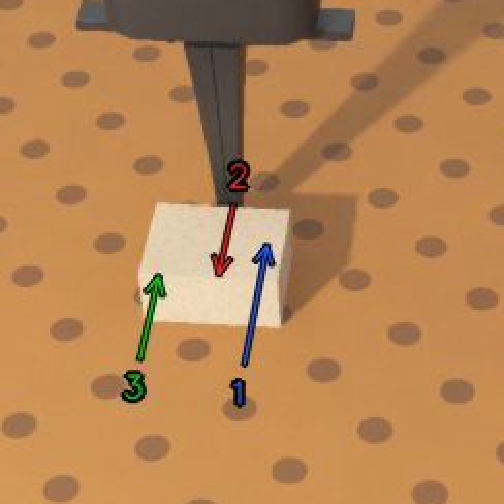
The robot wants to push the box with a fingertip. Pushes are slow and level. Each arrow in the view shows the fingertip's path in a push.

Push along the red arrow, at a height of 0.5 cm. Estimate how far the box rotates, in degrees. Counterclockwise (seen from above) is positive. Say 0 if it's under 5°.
0
